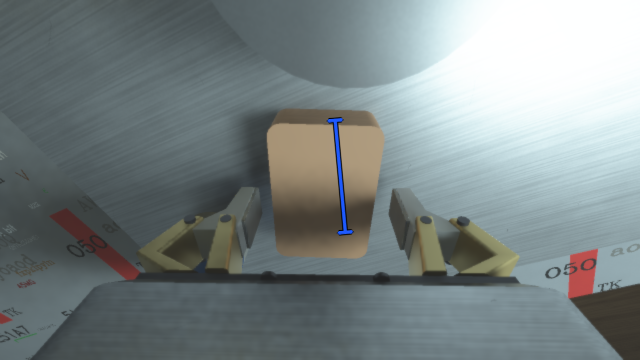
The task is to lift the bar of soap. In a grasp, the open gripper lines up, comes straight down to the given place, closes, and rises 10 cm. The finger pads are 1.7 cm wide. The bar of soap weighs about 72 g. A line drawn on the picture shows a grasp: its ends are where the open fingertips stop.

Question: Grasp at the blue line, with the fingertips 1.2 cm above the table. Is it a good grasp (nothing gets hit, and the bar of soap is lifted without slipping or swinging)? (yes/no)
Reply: no
